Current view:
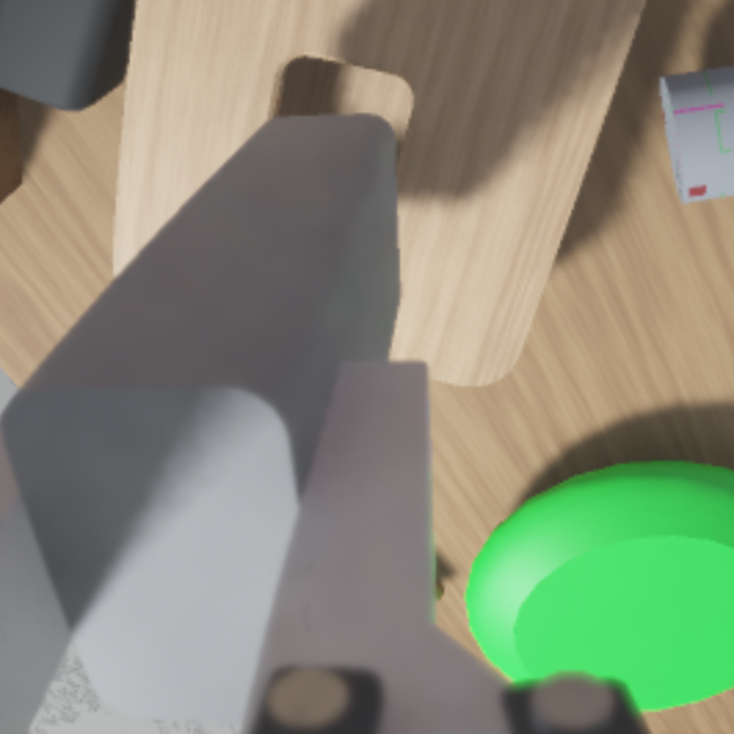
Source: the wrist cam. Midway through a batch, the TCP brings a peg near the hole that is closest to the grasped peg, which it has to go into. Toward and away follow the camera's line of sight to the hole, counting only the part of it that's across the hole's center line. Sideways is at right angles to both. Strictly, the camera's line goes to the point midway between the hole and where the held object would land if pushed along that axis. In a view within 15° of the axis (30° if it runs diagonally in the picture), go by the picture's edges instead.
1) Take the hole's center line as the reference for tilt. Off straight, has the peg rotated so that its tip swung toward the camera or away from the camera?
Away from the camera

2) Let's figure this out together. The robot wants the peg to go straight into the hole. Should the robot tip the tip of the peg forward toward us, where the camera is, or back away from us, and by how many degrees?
Forward toward us, 5.9 degrees.

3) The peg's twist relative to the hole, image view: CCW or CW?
CCW

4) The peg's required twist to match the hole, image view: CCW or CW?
CW

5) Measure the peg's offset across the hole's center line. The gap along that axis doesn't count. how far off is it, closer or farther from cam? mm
farther, 4 mm

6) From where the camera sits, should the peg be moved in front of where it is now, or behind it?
in front
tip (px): (329, 219)
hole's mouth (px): (330, 161)
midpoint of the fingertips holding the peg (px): (234, 435)
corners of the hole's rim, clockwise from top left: (284, 51), (418, 82), (373, 263), (252, 235)
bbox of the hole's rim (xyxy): [252, 51, 418, 263]
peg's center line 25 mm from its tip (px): (306, 269)
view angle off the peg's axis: 20.6 degrees
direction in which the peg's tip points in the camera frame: [-0.01, -0.52, 0.85]
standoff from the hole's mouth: 17 mm
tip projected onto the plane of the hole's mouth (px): (344, 186)
